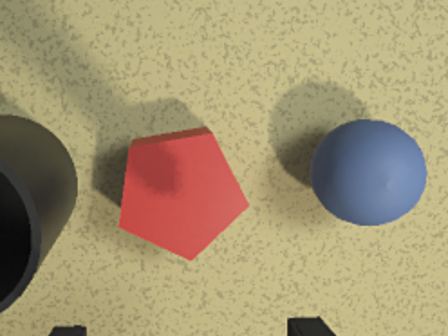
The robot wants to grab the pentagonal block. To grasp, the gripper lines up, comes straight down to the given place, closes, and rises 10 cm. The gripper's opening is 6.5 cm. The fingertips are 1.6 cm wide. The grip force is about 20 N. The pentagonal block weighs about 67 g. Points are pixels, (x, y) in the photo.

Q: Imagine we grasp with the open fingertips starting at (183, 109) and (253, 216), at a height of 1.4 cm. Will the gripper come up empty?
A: No
